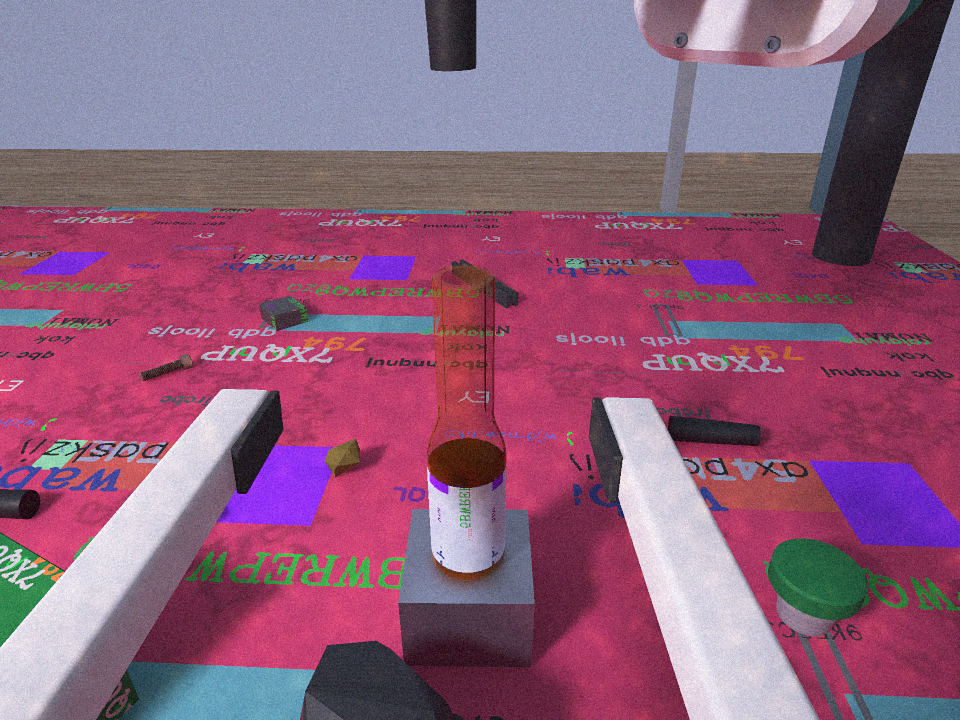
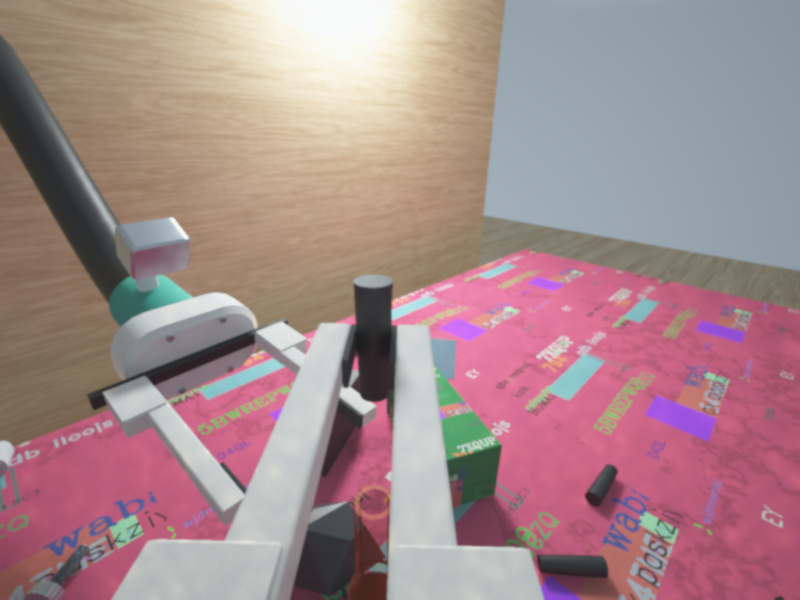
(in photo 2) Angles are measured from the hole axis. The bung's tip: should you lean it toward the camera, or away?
away
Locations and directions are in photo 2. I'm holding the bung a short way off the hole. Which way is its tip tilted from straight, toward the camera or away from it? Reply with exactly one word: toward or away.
toward
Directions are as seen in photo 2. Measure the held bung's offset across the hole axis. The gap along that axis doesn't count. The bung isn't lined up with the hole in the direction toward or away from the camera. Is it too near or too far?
Too far
